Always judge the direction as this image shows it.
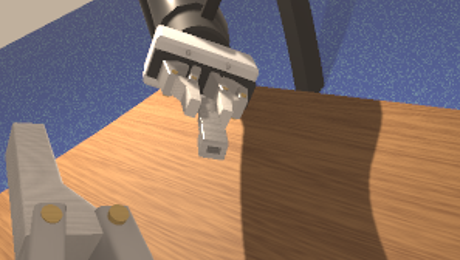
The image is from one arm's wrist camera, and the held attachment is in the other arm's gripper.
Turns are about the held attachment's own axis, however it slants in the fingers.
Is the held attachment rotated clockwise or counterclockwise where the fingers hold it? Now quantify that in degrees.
10 deg counterclockwise
